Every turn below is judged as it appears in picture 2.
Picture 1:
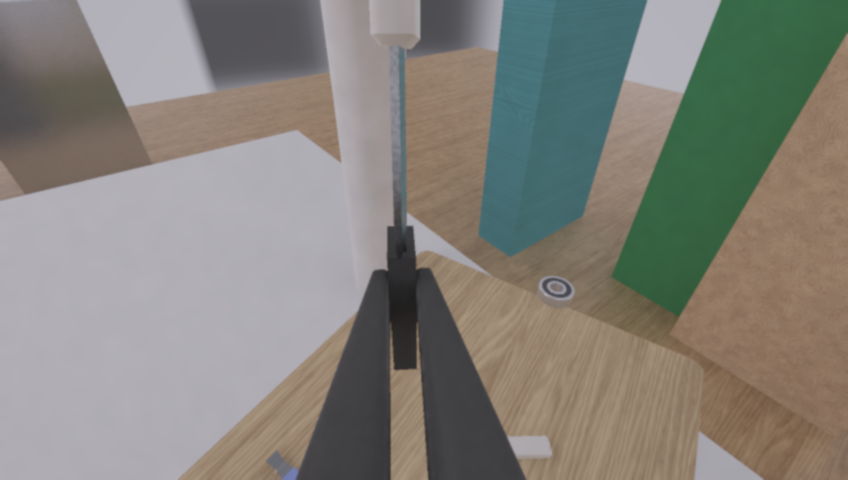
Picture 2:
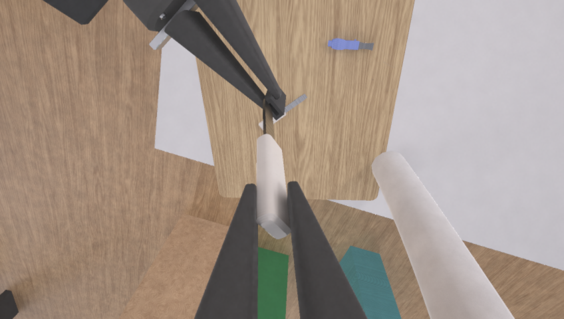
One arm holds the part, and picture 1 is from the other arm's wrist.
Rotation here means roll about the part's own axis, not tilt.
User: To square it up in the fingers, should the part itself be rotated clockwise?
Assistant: yes
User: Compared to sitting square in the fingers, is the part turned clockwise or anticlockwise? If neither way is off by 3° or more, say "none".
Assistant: anticlockwise
